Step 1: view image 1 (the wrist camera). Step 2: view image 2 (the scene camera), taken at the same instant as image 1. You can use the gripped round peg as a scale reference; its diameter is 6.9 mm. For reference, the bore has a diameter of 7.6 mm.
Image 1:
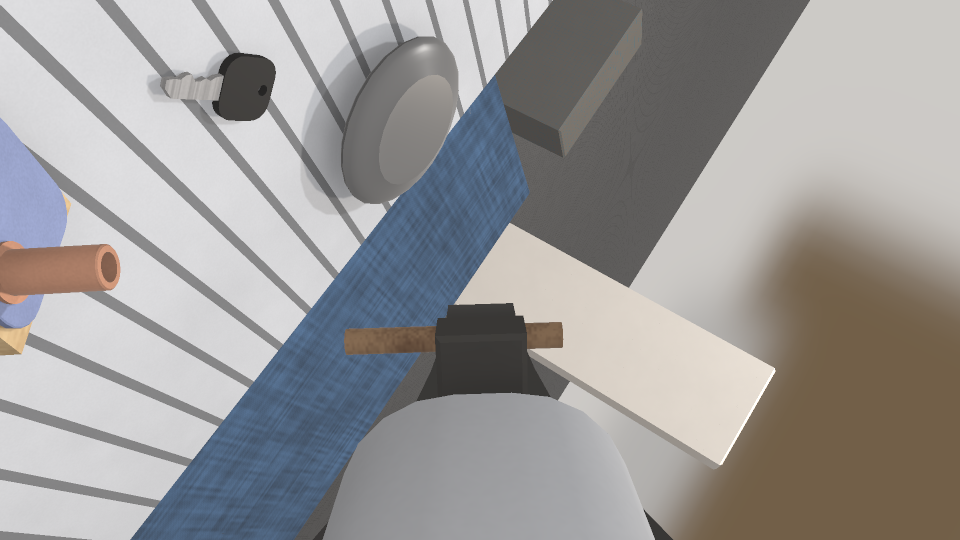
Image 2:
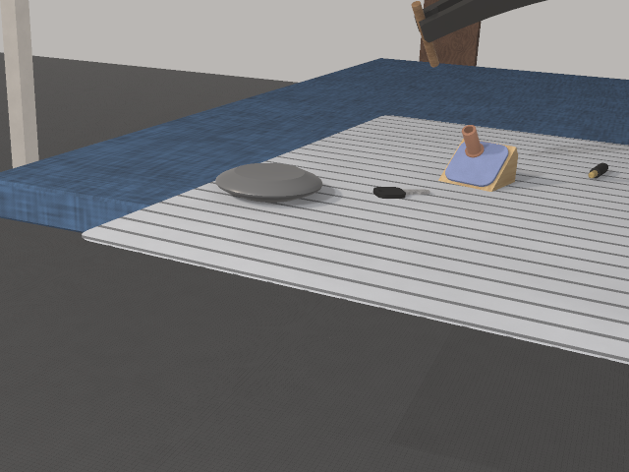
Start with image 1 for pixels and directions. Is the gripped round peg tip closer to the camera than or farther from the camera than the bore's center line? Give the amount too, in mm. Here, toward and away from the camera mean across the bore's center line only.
Farther, 12.9 mm
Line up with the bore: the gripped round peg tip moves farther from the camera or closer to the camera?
Closer
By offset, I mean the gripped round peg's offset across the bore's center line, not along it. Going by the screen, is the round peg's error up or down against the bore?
The error is down on the screen.
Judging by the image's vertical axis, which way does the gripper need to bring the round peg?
Up
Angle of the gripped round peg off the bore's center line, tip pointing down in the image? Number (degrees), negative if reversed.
-1
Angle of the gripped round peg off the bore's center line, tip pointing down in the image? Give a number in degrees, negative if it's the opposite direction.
-1
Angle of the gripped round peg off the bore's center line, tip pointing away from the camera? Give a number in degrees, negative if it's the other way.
-1
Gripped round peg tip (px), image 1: (346, 341)
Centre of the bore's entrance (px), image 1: (109, 267)
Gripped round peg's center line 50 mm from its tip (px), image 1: (536, 335)
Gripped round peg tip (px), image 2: (434, 64)
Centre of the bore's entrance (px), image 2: (468, 129)
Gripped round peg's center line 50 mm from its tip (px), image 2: (418, 11)
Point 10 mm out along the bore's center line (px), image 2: (466, 120)
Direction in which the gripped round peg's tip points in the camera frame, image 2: [0.34, 0.62, 0.71]
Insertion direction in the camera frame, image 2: [0.34, 0.60, 0.72]
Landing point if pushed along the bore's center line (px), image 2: (450, 114)
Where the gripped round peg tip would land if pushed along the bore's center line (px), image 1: (139, 353)
